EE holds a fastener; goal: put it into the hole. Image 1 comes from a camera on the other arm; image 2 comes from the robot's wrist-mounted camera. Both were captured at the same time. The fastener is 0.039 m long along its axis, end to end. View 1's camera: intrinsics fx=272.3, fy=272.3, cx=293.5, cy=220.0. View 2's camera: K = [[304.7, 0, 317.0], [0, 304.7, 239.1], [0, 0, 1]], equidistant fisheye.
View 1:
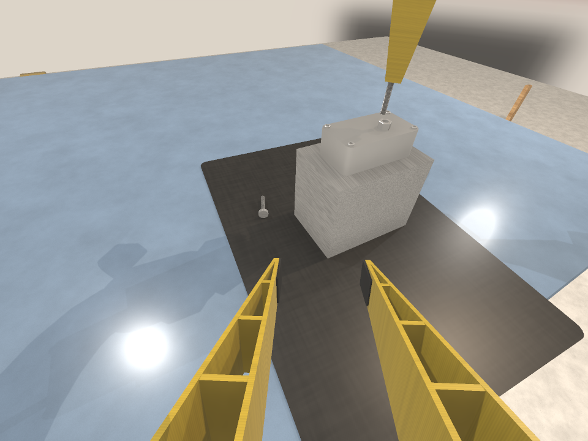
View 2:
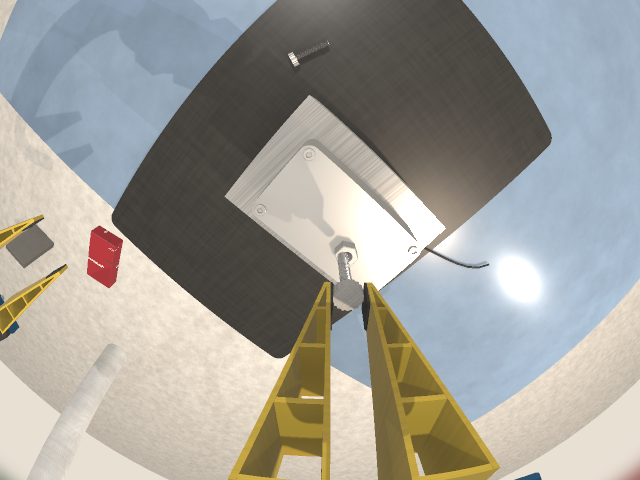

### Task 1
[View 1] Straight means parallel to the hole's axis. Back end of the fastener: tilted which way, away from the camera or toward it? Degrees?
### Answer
Away from the camera, 2°

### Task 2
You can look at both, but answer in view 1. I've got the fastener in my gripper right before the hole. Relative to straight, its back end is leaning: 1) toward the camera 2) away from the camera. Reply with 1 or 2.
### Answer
2

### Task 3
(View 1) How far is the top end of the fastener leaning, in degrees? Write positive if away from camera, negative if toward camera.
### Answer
+2°

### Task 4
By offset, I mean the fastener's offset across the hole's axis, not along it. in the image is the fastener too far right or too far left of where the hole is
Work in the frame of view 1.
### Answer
too far left

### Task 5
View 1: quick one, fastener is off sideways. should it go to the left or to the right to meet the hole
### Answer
to the right

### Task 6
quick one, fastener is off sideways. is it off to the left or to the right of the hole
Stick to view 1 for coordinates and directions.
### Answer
to the left

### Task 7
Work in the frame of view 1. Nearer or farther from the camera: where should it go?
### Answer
farther

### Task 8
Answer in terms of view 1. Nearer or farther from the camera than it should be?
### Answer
nearer
